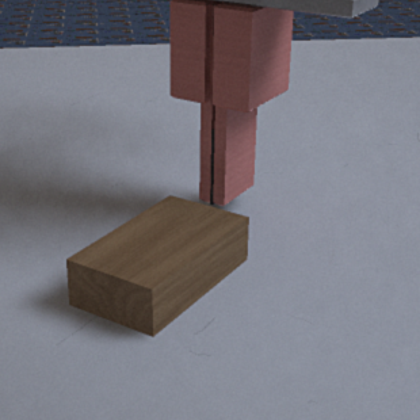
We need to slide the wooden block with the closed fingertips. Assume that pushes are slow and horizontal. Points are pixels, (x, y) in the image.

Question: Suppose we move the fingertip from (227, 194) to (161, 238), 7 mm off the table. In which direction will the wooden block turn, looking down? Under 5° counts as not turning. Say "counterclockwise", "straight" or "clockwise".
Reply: counterclockwise
